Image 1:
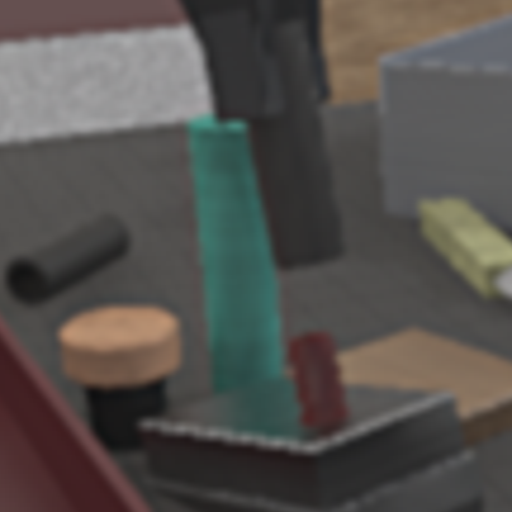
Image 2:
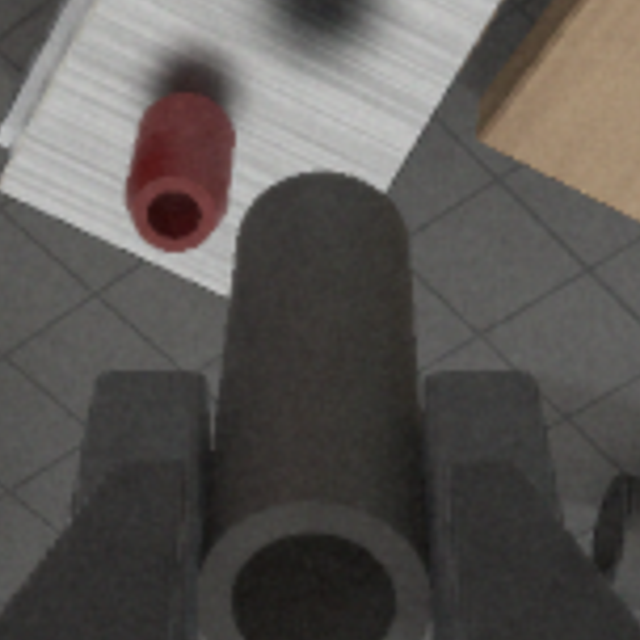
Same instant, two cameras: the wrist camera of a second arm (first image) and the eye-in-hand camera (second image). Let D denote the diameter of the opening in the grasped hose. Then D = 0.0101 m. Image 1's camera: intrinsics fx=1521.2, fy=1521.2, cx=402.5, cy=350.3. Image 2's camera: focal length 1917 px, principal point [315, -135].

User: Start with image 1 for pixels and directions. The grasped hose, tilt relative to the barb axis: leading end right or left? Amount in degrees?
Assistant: 0°
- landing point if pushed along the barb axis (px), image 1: [322, 321]
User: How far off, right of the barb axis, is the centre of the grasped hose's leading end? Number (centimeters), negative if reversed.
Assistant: 0.28
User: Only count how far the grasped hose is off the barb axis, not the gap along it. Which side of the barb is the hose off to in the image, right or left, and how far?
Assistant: Right, 2.8 mm
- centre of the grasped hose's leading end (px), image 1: [310, 260]
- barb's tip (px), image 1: [309, 336]
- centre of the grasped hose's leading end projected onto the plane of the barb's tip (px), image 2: [322, 182]
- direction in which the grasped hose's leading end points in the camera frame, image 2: [0.02, -0.30, 0.95]
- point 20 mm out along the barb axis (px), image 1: [289, 229]
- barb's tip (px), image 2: [174, 215]
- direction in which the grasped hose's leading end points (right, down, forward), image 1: [0.18, 0.96, 0.21]
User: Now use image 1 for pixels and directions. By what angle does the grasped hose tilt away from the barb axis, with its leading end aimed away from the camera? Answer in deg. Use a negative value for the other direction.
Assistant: 1
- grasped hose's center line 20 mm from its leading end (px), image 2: [319, 382]
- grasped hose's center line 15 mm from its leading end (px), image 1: [295, 183]
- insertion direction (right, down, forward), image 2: [0.00, -0.30, 0.95]
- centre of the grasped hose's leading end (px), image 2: [322, 247]
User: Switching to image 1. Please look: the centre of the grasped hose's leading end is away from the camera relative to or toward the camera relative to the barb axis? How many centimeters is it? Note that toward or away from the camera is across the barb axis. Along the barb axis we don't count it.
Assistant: 1.33 cm away
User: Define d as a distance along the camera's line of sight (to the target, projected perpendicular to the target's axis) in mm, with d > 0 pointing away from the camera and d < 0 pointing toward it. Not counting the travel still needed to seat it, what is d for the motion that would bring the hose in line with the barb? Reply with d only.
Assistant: -13.3
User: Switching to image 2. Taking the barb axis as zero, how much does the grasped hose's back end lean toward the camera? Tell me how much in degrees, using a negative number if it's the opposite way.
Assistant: 0
